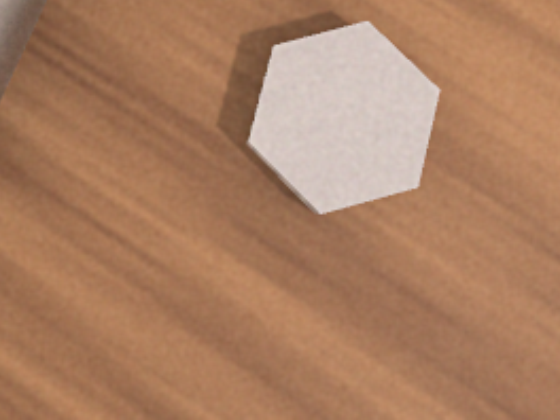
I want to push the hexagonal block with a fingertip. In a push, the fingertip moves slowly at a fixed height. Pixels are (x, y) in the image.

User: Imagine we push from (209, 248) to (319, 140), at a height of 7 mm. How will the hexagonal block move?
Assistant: It slides along with almost no turn.
